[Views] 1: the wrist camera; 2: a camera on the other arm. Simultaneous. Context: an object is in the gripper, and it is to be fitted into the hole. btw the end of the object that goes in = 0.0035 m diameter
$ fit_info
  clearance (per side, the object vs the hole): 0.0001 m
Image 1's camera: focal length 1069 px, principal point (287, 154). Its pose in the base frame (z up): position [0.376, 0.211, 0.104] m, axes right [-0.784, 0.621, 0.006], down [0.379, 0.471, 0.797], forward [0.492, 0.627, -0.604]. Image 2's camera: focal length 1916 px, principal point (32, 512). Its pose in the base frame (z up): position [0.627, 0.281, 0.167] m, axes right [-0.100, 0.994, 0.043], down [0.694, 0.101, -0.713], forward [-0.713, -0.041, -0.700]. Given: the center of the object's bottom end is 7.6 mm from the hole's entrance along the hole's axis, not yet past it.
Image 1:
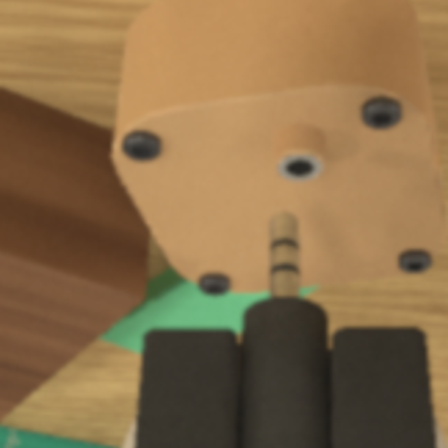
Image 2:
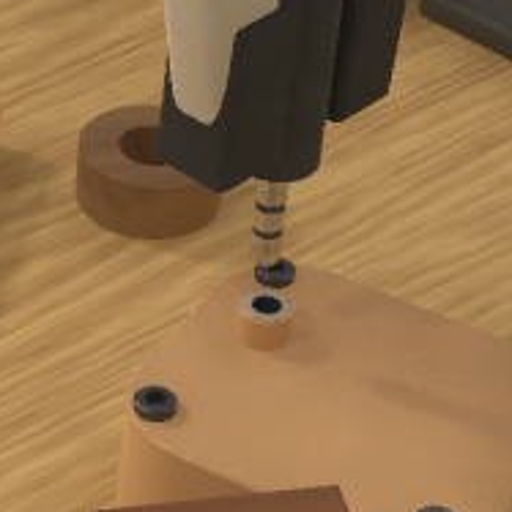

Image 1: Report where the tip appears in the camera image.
(284, 217)
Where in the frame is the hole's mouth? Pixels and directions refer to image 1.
(299, 167)
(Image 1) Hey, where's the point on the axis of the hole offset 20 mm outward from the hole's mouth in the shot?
(302, 308)
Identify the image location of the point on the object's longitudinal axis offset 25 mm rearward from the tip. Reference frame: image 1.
(285, 408)
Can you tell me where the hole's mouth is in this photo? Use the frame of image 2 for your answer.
(266, 305)
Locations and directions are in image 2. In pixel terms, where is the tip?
(263, 260)
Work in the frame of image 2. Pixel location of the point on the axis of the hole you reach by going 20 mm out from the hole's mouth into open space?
(289, 166)
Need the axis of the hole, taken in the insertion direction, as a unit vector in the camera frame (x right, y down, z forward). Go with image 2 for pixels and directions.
[-0.04, 0.71, 0.70]
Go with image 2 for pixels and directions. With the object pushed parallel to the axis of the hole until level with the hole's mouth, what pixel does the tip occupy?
(255, 311)
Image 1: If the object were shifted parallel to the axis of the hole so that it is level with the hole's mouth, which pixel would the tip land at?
(284, 167)
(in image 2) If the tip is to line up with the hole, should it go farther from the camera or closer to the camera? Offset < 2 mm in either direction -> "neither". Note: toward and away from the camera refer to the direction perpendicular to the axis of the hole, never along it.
neither
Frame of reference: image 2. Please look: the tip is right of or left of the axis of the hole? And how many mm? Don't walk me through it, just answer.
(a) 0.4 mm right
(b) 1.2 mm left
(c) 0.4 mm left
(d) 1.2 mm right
b
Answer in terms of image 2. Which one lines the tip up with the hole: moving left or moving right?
Right
